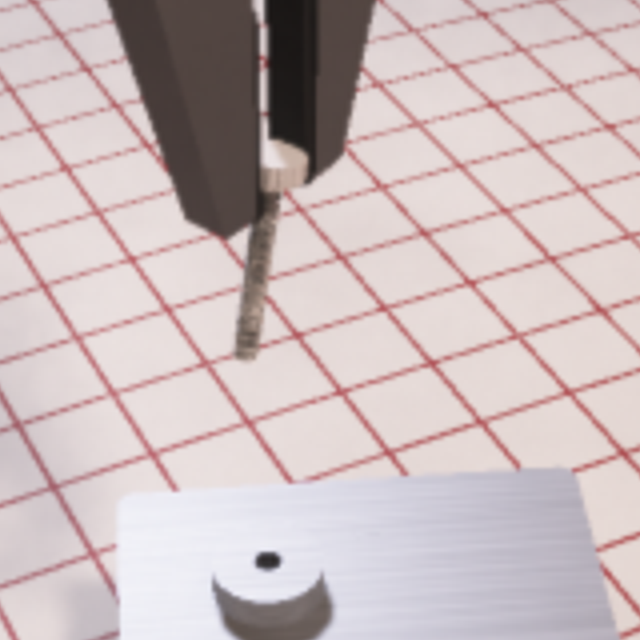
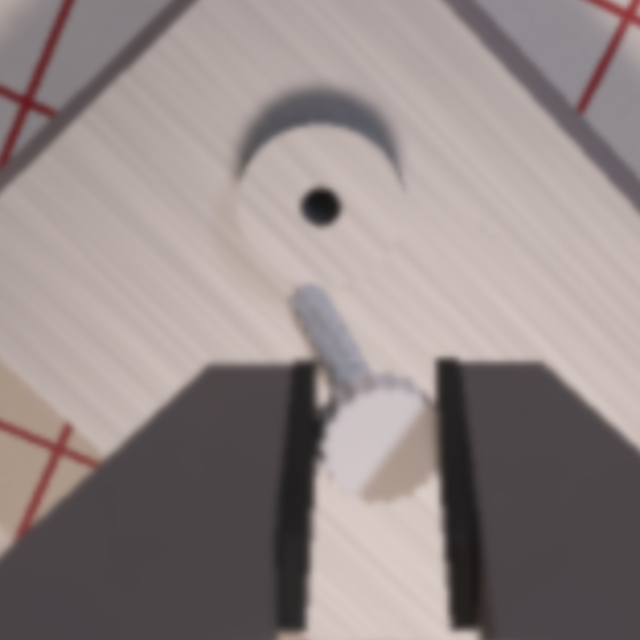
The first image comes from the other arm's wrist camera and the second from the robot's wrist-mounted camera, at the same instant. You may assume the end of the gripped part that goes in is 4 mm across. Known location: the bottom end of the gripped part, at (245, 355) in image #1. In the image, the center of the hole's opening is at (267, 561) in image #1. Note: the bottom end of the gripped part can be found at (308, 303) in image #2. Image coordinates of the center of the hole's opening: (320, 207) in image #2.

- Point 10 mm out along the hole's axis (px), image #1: (266, 515)
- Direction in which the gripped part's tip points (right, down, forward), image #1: [-0.17, 0.76, 0.63]
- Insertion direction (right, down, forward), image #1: [-0.03, 0.66, 0.75]
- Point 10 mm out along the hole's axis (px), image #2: (318, 233)
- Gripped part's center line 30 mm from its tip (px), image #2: (377, 433)
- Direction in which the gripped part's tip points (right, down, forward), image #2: [-0.23, -0.40, 0.89]
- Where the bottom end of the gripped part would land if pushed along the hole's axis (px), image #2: (319, 182)
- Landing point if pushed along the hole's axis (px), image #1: (254, 554)
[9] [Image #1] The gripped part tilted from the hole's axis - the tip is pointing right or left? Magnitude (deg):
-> Left, 9°
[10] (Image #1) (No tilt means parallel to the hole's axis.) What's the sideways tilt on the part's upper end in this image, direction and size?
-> Right, 9°
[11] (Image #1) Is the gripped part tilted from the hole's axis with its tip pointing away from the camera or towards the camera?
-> Towards
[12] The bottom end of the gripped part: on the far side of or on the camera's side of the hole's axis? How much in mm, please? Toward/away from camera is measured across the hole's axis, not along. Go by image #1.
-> Far side, 1.7 mm
